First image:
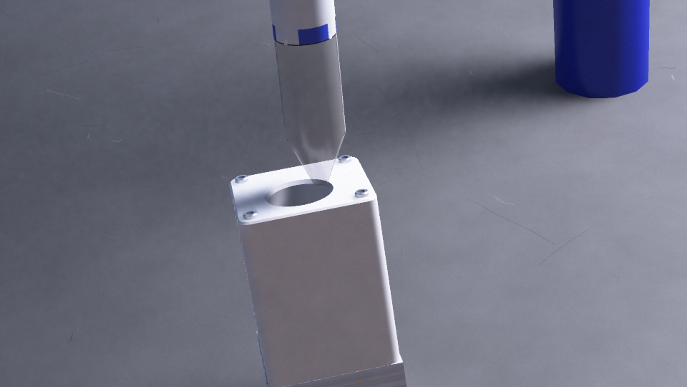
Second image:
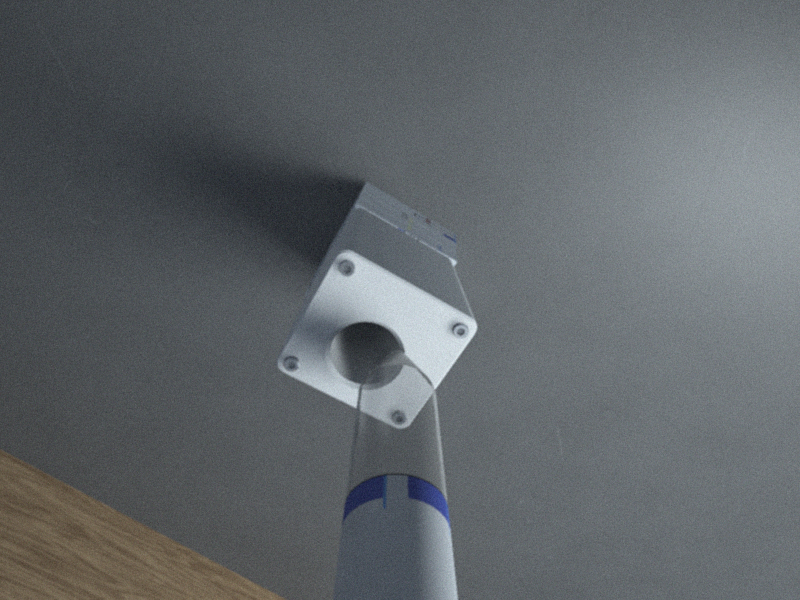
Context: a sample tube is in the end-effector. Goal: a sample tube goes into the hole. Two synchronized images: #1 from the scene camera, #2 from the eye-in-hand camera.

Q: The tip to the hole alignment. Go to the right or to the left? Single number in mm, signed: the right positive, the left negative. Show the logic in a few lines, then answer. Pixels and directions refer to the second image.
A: Tip at (397, 357), hole at (365, 355)
Gap along the axis ≈ 0.5 mm
Pushed straight in, it lands at (397, 356)
Its miss has a component of 31.9 px to the right
Scale that way ≈ 2.84 px/mm
Offset = 31.9 / 2.84 = 11.2 mm
So: -11.2

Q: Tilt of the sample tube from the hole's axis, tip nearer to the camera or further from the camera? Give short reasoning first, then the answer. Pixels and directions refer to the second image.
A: If it were straight, the sample tube would be seen about 28° from end-on
It's seen about 34° from end-on
Its tail end leans 34 - 28 = 6° further from the camera, so its tip points nearer to the camera
So: Nearer
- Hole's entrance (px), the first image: (298, 192)
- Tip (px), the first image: (320, 182)
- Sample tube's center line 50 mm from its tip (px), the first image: (308, 67)
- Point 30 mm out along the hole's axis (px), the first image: (287, 122)
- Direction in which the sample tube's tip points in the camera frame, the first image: [0.08, 0.89, 0.45]
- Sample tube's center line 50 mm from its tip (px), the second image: (396, 466)
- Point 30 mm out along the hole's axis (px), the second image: (359, 404)
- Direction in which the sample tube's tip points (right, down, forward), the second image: [0.01, -0.45, 0.89]
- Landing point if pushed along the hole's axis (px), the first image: (320, 183)

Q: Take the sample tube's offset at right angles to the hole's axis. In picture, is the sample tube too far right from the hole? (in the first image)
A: Yes

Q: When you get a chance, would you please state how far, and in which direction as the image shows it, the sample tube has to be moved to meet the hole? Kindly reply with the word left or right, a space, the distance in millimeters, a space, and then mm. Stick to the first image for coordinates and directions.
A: left 9.4 mm

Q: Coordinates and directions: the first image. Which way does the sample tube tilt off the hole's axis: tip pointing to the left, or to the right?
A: Left

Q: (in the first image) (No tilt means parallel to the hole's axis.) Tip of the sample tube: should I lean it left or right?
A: Right.
